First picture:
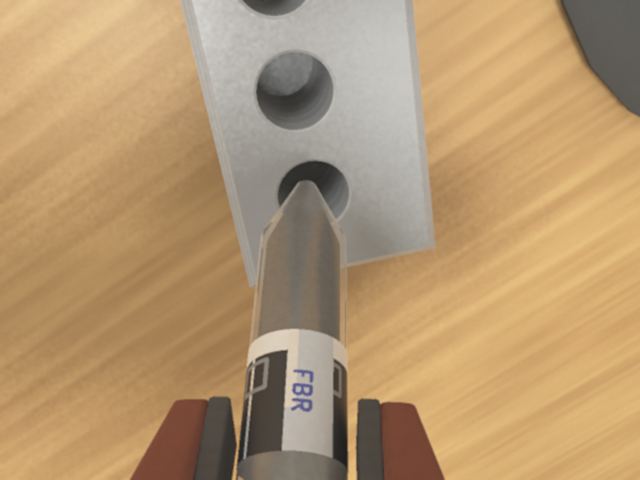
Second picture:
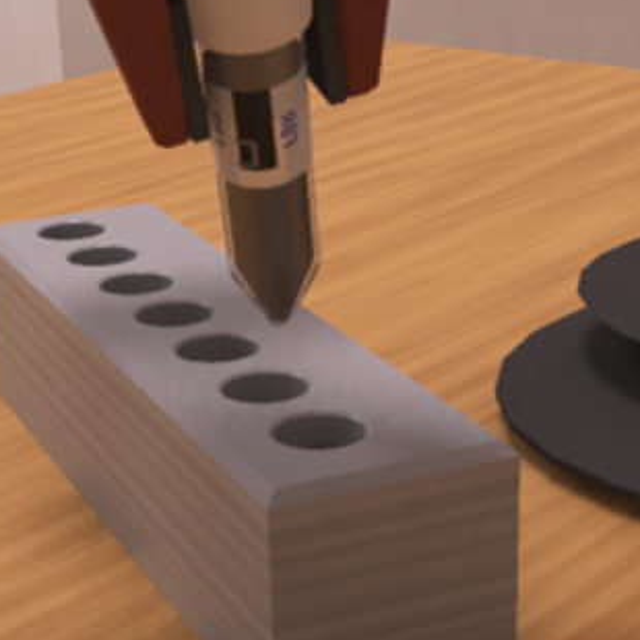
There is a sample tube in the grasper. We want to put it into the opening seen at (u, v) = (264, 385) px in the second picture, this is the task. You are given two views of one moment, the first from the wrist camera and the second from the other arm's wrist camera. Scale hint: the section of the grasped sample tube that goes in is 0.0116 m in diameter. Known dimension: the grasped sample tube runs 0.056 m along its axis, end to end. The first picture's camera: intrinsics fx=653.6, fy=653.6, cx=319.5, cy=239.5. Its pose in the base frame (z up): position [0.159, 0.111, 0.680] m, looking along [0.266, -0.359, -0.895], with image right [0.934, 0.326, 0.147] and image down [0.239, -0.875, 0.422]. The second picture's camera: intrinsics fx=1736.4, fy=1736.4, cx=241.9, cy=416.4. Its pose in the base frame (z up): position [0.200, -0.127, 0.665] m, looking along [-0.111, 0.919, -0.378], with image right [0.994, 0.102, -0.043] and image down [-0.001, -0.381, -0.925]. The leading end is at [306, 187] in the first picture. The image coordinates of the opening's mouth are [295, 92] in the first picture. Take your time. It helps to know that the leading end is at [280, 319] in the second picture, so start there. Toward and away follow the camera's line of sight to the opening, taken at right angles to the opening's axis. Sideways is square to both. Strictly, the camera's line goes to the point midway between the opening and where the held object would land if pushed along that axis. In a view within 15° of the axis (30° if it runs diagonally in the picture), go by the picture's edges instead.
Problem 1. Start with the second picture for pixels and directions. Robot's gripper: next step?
Swing the sample tube's rear end 3 degrees right and 27 degrees away from the camera, pivoting on its leading end. Move the sample tube 2.5 mm left and 10.6 mm away from the camera. Then slide it straight in.
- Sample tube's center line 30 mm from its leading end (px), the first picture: [297, 373]
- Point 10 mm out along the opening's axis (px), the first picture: [303, 108]
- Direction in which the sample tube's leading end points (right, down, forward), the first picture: [0.02, -0.77, 0.64]
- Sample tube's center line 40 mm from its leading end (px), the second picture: [253, 69]
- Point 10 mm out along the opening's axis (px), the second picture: [262, 316]
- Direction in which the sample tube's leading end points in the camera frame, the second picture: [0.09, 0.65, 0.75]
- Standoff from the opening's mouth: 13.1 mm
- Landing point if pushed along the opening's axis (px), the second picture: [284, 414]
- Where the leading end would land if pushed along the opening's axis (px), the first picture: [295, 159]
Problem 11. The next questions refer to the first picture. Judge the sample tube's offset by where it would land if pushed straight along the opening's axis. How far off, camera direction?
10.1 mm too far from the camera.
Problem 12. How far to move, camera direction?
10.1 mm toward the camera.
